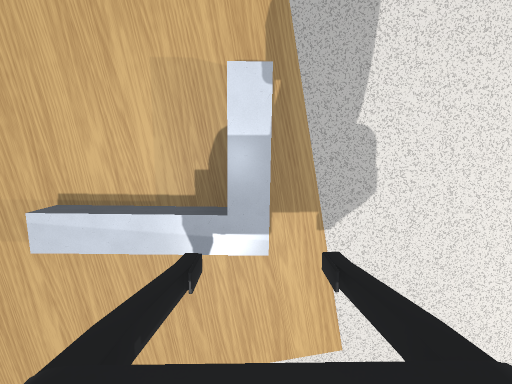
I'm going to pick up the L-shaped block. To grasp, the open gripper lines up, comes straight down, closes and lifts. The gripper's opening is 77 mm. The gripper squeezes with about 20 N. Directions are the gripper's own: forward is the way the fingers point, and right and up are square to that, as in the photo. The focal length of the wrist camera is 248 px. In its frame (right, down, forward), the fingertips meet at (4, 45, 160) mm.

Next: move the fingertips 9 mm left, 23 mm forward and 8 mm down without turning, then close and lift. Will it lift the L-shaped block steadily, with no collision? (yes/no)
no

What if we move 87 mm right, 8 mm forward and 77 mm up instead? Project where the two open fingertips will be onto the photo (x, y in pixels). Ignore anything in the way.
(338, 139) and (459, 139)
